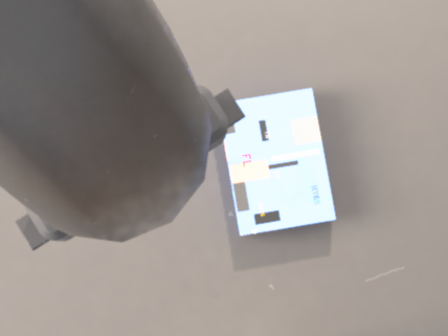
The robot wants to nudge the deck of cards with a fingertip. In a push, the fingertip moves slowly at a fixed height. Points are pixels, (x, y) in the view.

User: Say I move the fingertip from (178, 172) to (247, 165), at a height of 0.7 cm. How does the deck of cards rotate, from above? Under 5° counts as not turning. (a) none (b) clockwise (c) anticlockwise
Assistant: a
